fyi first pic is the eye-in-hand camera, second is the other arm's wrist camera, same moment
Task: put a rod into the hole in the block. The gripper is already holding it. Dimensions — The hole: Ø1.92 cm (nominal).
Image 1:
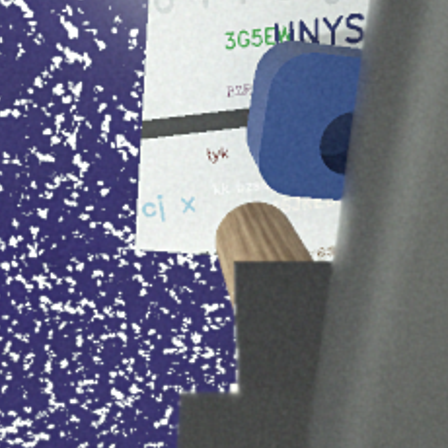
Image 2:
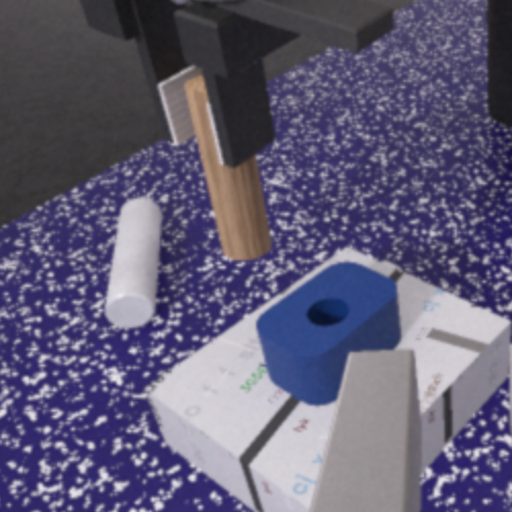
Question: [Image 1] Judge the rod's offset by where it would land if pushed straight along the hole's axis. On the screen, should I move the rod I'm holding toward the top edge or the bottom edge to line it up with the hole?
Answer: top

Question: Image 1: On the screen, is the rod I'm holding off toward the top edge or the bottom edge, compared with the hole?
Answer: bottom

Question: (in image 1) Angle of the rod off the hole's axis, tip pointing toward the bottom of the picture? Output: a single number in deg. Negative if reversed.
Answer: 0
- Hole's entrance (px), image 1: [351, 144]
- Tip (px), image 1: [254, 239]
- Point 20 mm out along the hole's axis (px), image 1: [370, 163]
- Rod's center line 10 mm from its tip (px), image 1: [262, 259]
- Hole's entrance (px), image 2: [328, 311]
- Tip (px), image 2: [247, 247]
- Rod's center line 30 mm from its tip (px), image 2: [232, 172]
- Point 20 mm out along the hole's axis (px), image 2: [322, 277]
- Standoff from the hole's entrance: 62 mm
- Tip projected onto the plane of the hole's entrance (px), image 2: [277, 368]
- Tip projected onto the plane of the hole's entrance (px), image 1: [226, 158]

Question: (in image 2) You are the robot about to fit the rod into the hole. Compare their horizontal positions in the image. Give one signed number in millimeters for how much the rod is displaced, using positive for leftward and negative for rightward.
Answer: +25 mm

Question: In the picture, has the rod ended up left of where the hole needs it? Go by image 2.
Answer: Yes
